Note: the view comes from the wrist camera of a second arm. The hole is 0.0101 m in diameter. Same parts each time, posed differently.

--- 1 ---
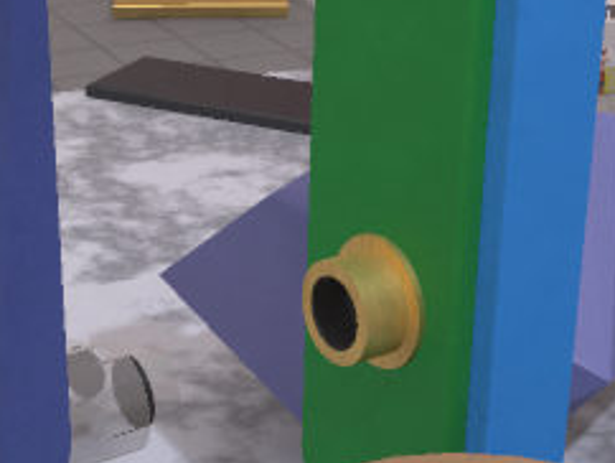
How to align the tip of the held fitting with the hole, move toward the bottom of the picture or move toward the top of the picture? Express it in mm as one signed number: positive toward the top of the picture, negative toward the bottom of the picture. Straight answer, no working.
+2.6
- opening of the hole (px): (333, 313)

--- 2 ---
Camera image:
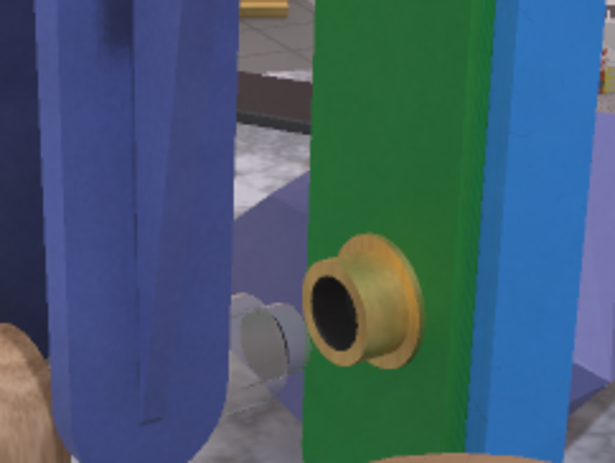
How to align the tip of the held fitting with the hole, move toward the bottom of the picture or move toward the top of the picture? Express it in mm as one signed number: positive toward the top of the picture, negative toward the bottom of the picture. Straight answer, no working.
+1.4
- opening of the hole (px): (333, 313)

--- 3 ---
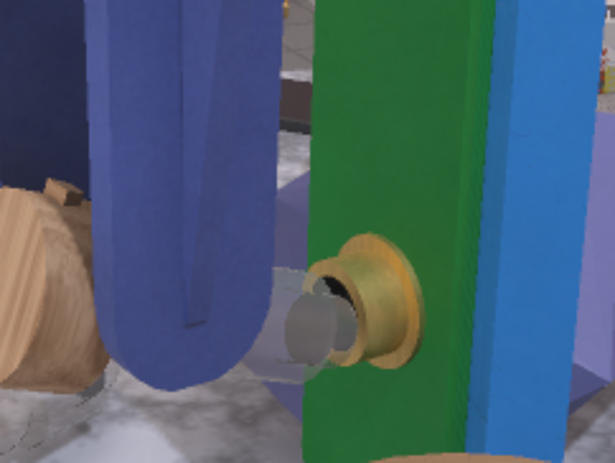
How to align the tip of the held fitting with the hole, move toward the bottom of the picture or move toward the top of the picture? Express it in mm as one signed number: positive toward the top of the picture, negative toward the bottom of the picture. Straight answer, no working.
+2.4
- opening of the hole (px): (333, 313)

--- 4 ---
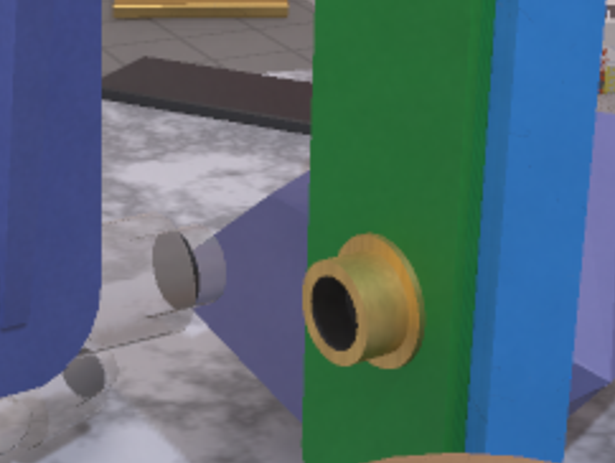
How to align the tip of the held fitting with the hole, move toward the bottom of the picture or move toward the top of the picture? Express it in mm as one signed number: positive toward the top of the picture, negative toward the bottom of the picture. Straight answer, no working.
-9.9
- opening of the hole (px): (333, 313)

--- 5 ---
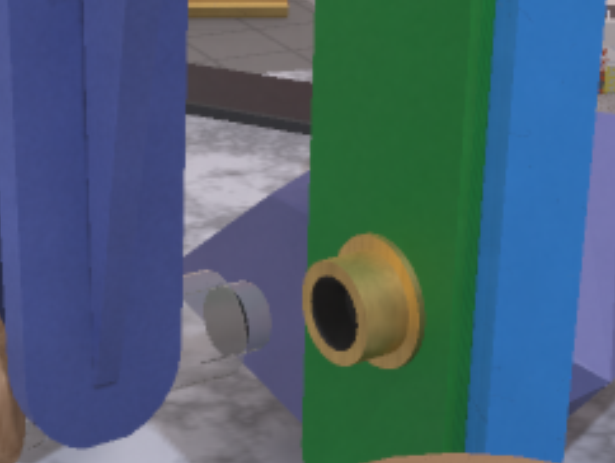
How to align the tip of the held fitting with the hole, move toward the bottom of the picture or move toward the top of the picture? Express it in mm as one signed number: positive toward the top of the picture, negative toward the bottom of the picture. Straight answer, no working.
-2.6
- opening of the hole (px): (333, 313)

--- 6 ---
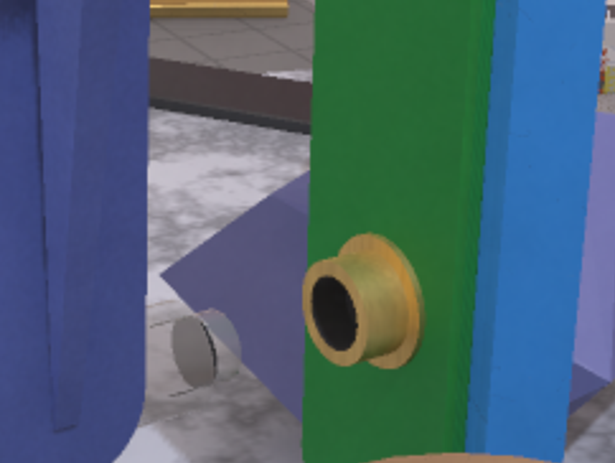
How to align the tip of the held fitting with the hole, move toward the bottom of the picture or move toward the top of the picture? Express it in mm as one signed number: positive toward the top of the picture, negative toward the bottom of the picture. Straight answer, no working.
0.0
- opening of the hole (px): (333, 313)

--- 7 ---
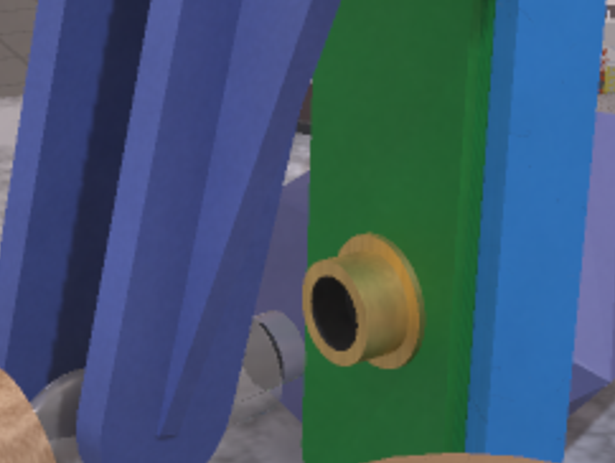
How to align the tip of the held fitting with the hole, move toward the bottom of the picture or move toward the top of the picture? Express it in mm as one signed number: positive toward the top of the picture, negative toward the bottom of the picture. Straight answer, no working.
+2.1
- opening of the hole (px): (333, 313)

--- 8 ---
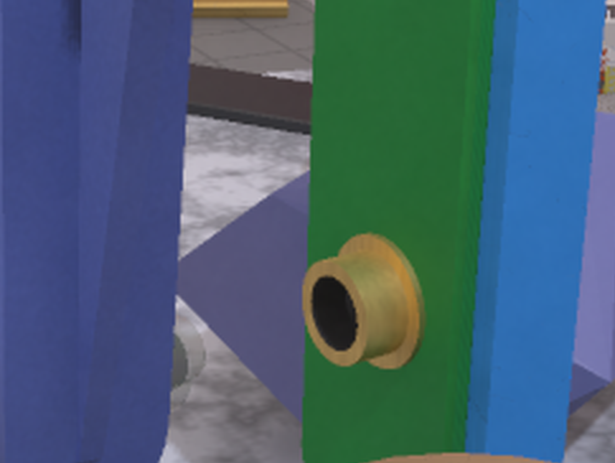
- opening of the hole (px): (333, 313)
